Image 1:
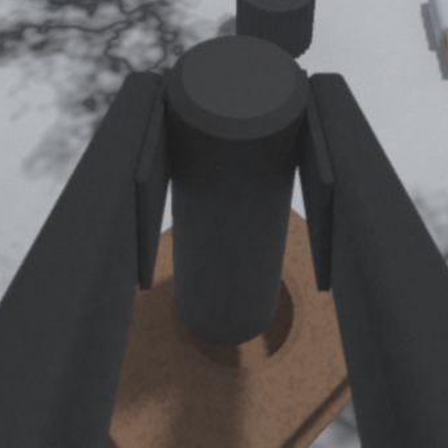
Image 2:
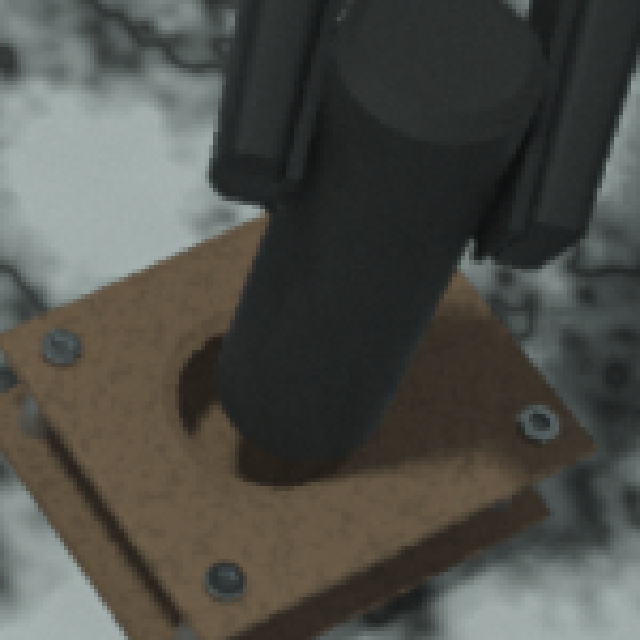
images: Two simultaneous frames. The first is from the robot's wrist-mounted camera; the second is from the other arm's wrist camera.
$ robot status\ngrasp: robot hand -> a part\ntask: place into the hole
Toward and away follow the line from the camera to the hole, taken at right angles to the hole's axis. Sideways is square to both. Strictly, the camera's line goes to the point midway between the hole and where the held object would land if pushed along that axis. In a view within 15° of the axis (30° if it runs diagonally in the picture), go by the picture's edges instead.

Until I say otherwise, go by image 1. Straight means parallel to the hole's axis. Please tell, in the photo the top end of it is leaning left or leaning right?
right

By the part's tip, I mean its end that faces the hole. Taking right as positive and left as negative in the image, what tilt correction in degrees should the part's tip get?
2°

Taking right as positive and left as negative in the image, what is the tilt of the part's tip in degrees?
-2°

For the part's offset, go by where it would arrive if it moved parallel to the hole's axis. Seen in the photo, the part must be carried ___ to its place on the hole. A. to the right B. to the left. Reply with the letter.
A
